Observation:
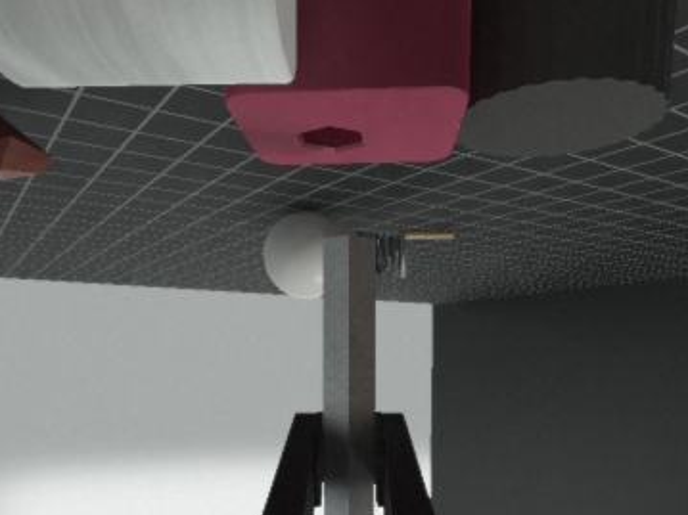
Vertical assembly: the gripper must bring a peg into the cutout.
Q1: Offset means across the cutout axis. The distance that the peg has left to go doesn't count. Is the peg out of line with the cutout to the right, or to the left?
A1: right

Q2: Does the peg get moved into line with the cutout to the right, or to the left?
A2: left

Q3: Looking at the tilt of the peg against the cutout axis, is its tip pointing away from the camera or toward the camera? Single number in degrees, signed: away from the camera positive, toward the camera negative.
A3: 2.9

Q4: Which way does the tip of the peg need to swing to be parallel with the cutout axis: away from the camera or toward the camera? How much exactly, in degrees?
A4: toward, 2.9°

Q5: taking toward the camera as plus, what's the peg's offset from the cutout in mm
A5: -4.7 mm

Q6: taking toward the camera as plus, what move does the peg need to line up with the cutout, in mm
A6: +4.7 mm
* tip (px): (349, 242)
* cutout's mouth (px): (332, 140)
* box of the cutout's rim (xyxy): [300, 128, 362, 150]
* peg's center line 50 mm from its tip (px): (349, 454)
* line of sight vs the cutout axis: 71.8°
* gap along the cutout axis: 21.0 mm
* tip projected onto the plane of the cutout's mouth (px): (348, 147)
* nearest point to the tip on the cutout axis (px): (333, 238)
